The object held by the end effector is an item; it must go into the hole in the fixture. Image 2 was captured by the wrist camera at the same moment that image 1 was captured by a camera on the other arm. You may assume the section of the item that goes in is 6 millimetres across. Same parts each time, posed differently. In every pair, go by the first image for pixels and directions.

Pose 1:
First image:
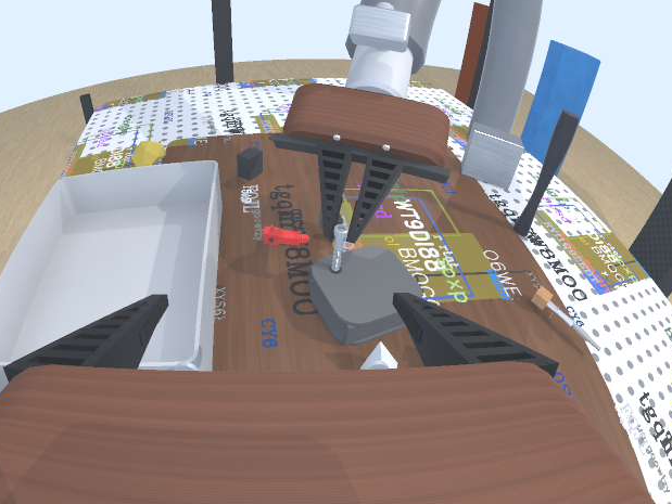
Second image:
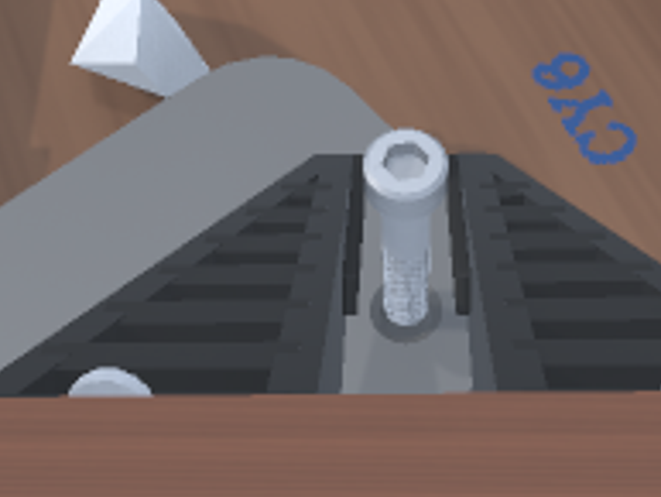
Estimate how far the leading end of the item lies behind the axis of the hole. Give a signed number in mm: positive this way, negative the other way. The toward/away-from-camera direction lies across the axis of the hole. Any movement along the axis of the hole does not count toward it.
0.0
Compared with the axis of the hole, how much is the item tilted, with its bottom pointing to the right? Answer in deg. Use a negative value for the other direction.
0
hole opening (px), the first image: (335, 269)
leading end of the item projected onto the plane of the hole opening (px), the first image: (335, 269)
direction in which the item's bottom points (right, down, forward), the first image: [-0.01, 0.64, 0.76]

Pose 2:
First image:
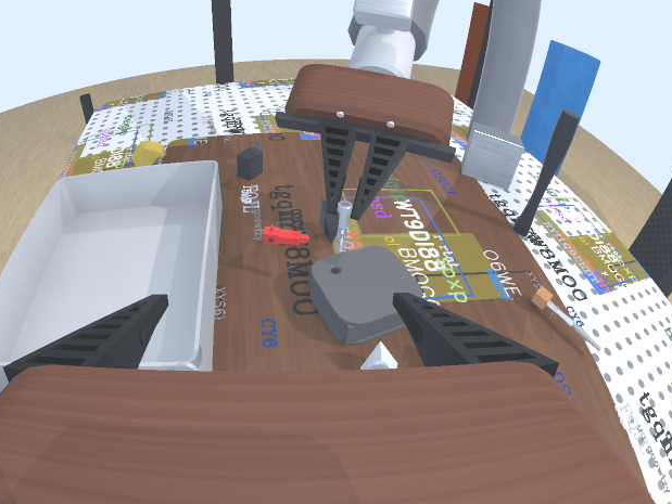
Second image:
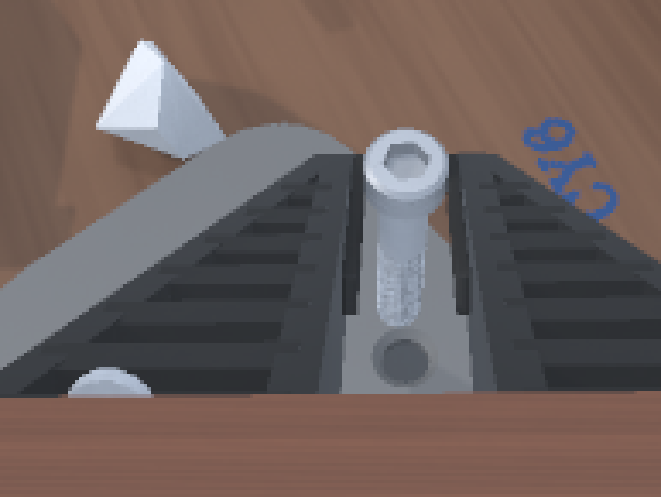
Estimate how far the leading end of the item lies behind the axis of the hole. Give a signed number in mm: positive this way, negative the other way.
1.2
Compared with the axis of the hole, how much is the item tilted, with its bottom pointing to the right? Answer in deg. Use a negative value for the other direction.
2
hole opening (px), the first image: (335, 269)
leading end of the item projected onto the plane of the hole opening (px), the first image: (337, 268)
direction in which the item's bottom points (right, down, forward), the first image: [0.01, 0.67, 0.74]

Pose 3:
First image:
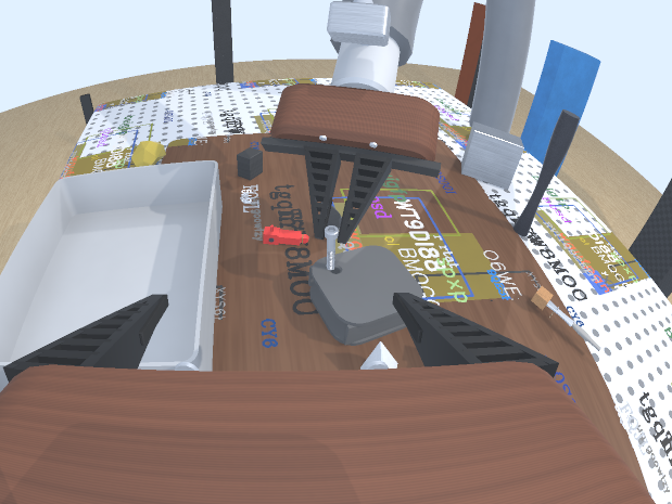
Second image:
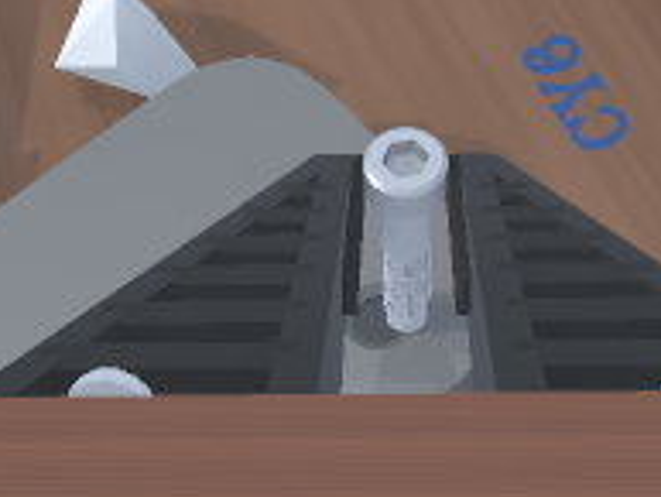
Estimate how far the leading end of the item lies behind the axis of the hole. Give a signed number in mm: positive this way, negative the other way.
0.5
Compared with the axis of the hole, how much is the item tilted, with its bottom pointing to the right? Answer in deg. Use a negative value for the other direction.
4
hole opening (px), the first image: (335, 269)
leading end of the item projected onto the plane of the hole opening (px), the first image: (330, 267)
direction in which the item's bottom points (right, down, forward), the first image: [0.07, 0.60, 0.80]

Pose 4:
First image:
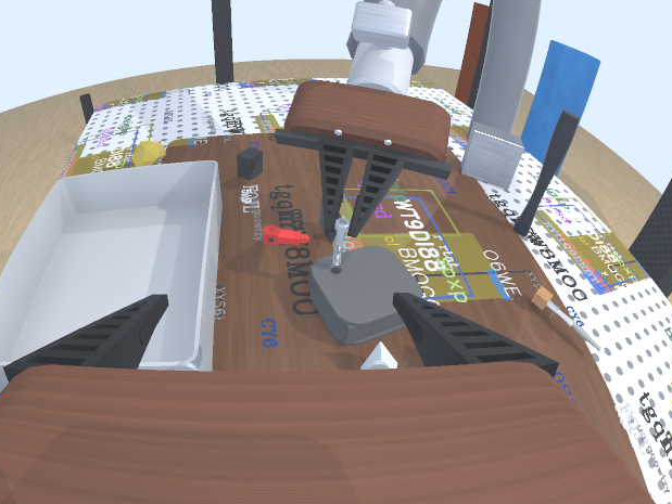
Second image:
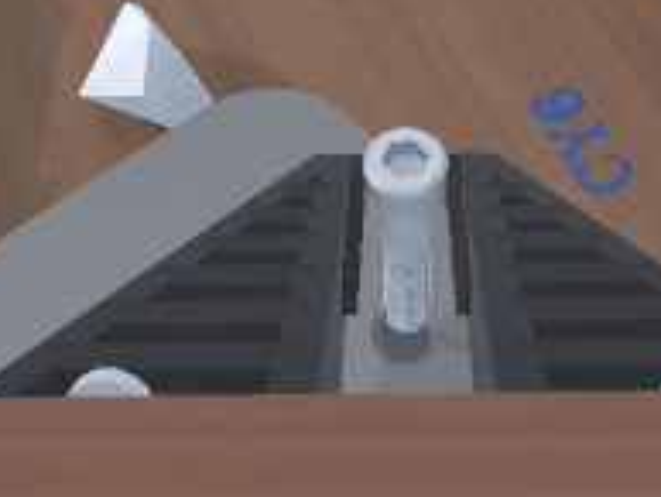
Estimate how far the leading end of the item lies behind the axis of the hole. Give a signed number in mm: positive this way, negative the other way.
0.0
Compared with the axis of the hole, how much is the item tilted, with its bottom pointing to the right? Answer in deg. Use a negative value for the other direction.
0
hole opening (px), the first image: (335, 269)
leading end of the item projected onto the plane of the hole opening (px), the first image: (335, 269)
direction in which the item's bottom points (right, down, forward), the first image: [-0.02, 0.65, 0.76]

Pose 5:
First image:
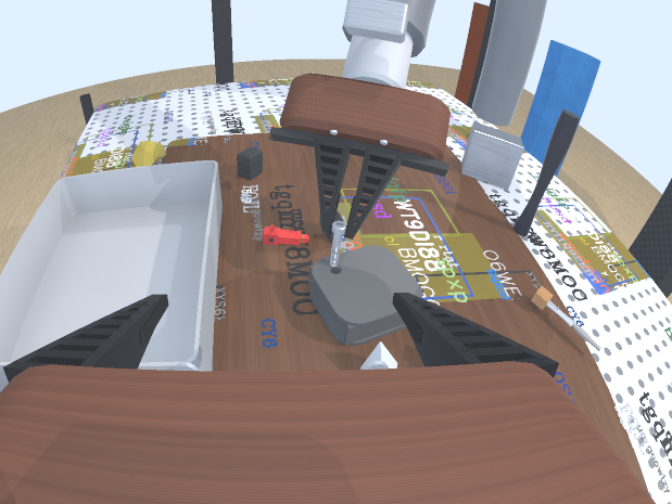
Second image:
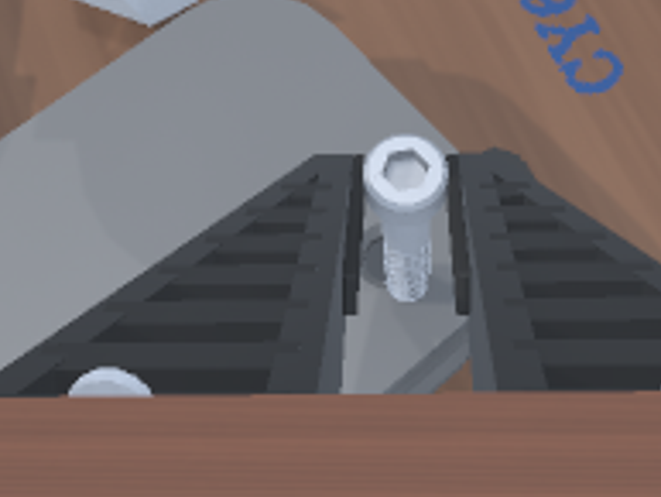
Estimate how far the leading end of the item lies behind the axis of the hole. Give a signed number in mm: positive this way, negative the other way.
4.5
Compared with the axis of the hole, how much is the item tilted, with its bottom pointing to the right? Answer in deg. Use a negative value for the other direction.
0
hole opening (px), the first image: (335, 269)
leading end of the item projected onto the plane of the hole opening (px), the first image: (333, 264)
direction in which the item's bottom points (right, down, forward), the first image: [-0.02, 0.64, 0.77]

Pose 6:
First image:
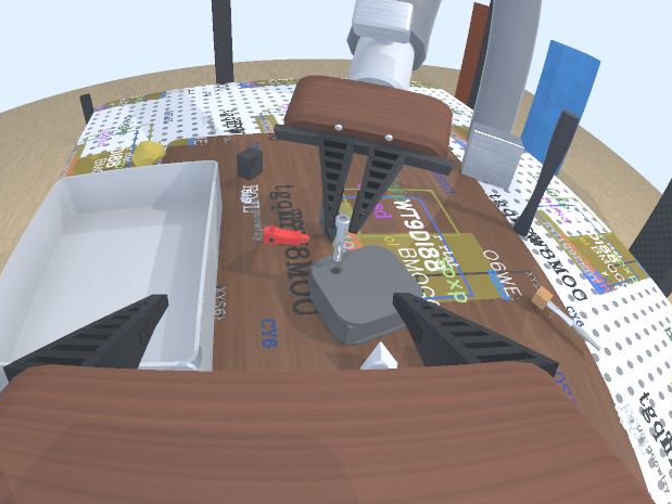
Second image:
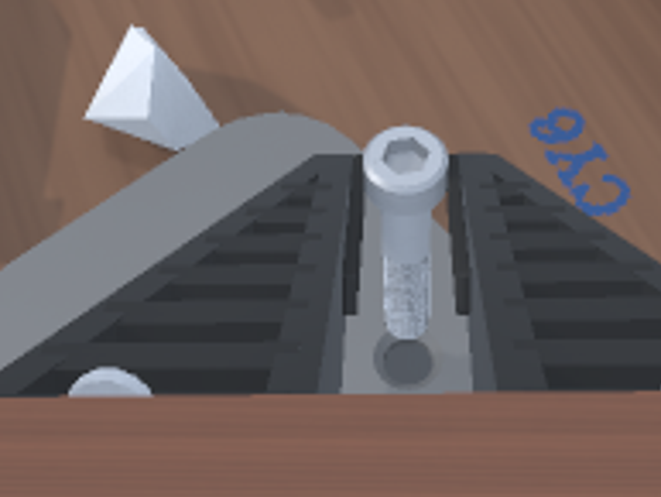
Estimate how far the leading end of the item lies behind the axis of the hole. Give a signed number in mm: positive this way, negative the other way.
-0.4
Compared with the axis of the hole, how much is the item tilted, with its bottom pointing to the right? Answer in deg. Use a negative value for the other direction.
0
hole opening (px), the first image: (335, 269)
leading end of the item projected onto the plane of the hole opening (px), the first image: (335, 269)
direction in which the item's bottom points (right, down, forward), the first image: [0.00, 0.61, 0.79]
